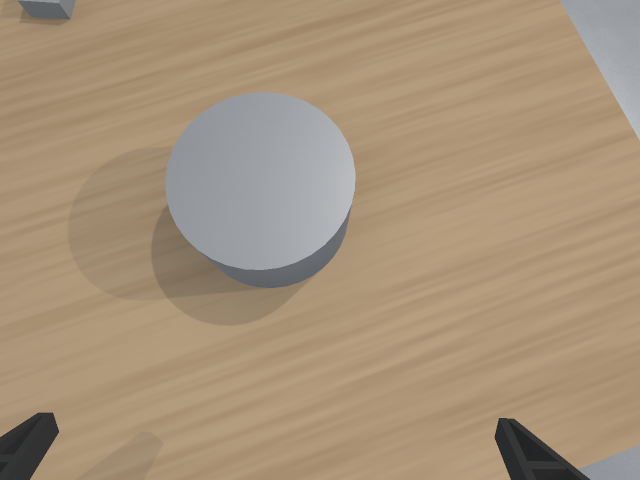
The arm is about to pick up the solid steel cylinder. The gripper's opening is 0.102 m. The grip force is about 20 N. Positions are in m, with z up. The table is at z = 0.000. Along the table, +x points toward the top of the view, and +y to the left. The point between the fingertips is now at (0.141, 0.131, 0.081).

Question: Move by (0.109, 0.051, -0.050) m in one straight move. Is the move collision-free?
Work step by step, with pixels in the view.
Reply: Path of the gripper's tip: (276, 425) to (165, 112)
Height above the table: 0.081 m to 0.031 m
After 0.102 m, a finger hits the solid steel cylinder at (327, 166).
Answer: No.

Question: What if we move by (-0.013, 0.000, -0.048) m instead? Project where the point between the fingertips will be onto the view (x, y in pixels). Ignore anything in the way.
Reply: (287, 447)

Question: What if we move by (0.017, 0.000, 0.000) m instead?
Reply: (277, 348)
